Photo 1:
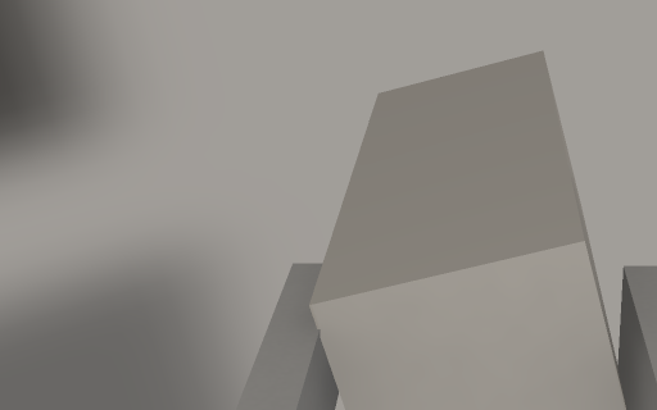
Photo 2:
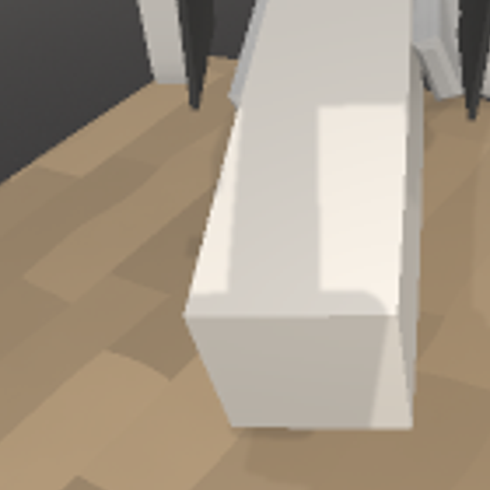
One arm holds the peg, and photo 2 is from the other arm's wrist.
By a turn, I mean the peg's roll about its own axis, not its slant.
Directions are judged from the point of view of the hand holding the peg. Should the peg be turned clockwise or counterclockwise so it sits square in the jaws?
Clockwise

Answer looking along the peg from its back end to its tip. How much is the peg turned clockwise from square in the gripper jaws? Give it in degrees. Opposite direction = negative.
-15
